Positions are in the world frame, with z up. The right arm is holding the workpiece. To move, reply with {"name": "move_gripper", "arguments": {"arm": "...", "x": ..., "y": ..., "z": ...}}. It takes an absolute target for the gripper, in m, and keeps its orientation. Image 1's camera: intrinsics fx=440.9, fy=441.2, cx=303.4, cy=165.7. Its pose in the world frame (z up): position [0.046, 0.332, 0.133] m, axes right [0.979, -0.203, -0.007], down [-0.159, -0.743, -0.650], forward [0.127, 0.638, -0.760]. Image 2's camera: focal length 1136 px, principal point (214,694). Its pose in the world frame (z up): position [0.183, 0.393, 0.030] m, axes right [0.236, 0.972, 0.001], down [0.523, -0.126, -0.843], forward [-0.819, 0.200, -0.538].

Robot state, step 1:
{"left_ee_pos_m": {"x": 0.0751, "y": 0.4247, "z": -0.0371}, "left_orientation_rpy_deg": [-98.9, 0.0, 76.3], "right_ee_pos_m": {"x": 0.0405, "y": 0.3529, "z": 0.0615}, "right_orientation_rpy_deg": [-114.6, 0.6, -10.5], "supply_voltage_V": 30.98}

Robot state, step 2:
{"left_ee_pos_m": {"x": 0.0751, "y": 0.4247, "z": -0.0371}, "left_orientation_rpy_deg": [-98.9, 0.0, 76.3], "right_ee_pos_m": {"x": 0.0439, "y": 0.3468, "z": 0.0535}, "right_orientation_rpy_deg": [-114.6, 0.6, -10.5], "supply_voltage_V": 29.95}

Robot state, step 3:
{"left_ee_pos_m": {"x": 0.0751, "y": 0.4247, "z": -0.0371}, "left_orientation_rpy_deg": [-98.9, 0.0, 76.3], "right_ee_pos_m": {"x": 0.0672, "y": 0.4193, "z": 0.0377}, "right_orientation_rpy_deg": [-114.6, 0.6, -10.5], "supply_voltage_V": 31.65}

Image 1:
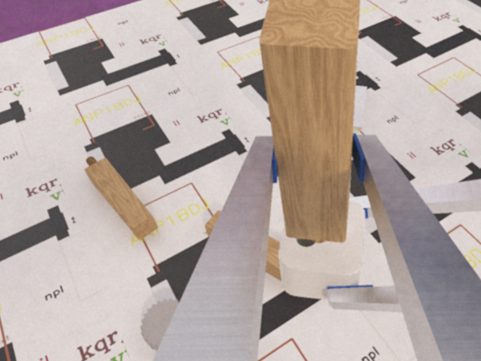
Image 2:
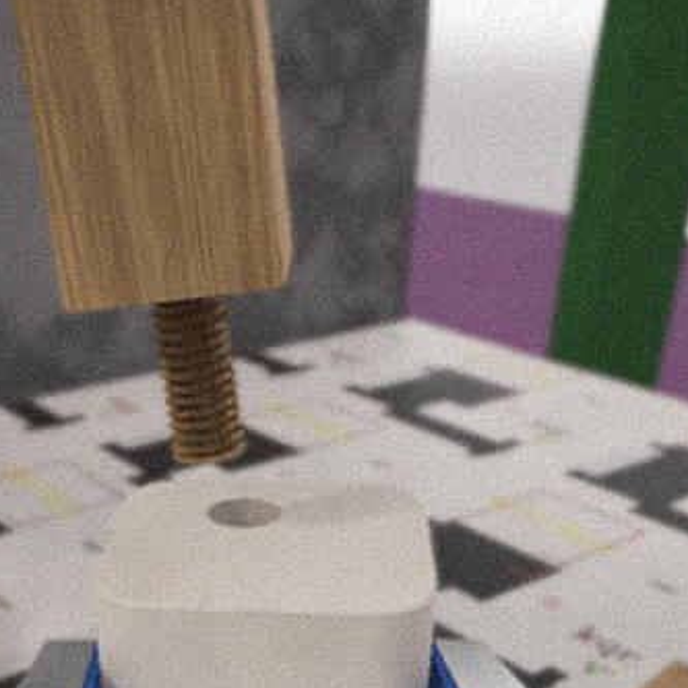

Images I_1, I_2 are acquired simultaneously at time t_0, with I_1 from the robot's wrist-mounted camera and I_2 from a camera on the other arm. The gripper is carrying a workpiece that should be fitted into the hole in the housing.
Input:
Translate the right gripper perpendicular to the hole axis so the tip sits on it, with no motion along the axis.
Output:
{"name": "move_gripper", "arguments": {"arm": "right", "x": 0.0631, "y": 0.4242, "z": 0.0377}}

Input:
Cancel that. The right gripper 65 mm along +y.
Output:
{"name": "move_gripper", "arguments": {"arm": "right", "x": 0.0672, "y": 0.4843, "z": 0.0377}}
